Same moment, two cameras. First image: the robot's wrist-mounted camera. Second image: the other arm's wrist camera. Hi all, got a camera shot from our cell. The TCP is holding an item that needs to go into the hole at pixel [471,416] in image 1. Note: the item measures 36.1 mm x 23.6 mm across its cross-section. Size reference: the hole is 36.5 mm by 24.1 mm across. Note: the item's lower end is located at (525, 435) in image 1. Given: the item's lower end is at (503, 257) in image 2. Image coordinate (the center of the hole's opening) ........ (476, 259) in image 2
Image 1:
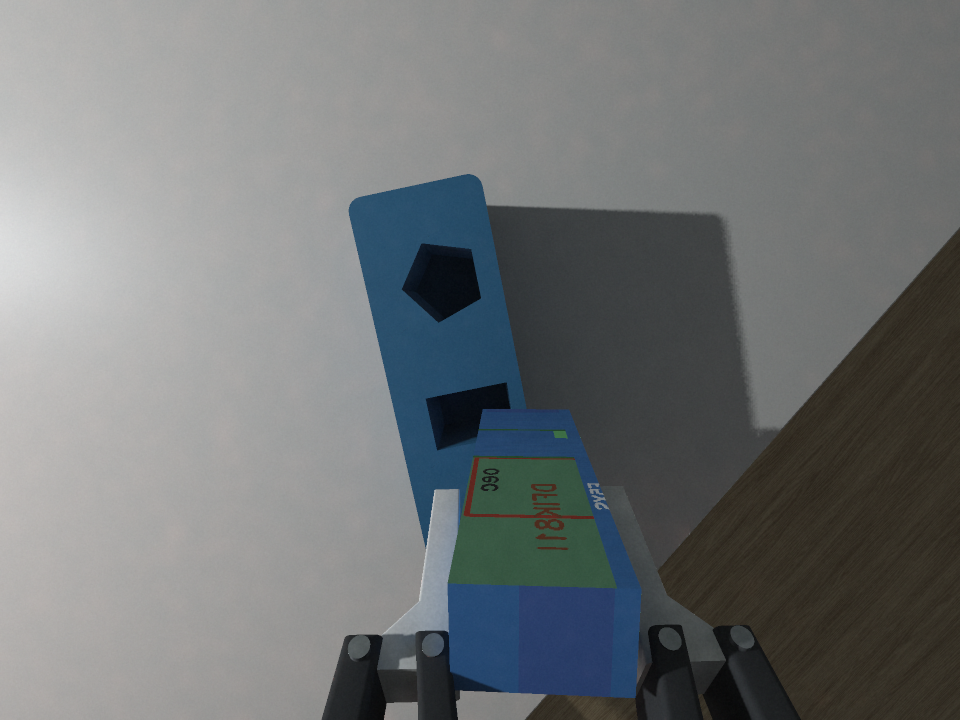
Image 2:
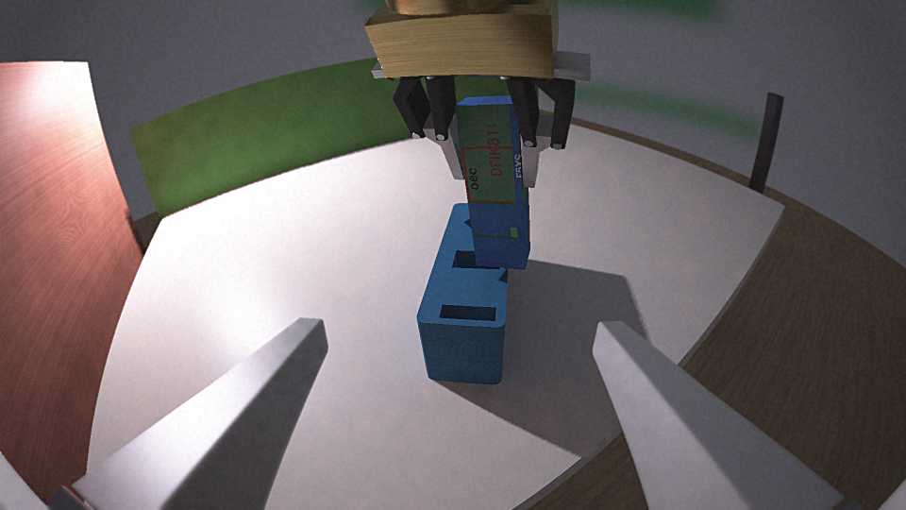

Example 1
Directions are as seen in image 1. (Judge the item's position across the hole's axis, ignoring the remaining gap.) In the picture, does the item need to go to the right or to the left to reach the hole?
It needs to go to the left.

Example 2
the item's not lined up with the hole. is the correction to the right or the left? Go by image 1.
to the left

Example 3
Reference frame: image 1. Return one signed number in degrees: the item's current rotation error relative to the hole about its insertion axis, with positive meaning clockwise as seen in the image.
11

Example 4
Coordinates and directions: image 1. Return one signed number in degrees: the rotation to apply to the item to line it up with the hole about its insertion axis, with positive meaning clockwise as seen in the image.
-11

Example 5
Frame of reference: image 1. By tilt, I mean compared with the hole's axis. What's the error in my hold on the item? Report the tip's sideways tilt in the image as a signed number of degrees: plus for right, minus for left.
4°

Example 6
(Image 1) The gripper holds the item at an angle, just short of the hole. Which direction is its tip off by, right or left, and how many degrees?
Right, 4 degrees

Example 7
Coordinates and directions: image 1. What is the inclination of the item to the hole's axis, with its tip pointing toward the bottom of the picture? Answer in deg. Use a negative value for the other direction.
-4

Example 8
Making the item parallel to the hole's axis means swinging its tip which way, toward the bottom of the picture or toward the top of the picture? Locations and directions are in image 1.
down

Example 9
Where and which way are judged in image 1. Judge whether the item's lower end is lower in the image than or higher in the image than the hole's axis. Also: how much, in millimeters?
6.0 mm lower

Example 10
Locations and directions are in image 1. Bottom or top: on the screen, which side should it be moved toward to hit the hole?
top

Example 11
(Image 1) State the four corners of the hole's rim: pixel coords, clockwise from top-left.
(425, 398), (506, 382), (517, 434), (437, 450)

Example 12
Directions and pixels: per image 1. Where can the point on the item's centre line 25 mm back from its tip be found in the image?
(527, 458)

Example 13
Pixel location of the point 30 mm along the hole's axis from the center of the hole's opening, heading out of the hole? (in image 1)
(470, 434)

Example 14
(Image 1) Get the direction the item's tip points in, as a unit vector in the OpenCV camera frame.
[0.06, -0.19, 0.98]

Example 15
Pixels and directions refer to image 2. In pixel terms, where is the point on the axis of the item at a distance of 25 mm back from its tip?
(501, 229)

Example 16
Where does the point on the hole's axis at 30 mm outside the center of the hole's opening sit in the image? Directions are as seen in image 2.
(475, 226)

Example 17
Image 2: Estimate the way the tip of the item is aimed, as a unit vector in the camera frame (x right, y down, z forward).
[0.14, 0.79, 0.59]

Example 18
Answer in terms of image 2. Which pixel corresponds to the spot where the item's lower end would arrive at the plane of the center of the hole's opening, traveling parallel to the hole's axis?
(503, 268)

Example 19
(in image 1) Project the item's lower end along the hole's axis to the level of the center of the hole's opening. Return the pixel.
(523, 429)

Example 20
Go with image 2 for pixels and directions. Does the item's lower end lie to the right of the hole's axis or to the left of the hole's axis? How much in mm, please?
20.7 mm right

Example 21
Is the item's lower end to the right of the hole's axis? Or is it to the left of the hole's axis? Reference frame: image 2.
right
